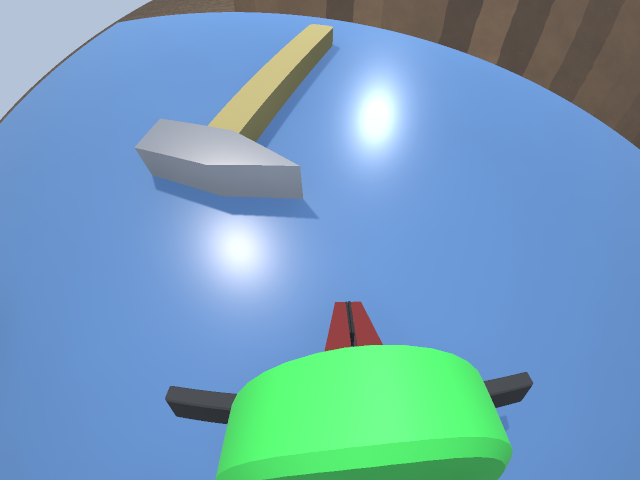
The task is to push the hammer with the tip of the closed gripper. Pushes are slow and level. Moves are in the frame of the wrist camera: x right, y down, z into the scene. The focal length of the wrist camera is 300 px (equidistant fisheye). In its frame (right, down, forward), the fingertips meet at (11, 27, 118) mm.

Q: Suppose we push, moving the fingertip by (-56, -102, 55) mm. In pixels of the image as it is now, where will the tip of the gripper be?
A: (247, 120)

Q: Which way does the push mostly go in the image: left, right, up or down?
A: up

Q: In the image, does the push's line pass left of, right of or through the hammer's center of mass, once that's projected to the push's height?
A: Right of it

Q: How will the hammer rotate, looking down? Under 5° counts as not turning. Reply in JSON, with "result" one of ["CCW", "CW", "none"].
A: {"result": "CCW"}

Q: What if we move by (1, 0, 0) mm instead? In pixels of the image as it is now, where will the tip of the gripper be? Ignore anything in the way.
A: (350, 307)

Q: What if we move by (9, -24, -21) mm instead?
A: (379, 249)

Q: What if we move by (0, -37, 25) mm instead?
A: (343, 220)

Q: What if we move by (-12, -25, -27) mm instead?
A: (316, 247)

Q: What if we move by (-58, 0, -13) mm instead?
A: (197, 312)

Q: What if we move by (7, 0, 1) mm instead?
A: (365, 306)
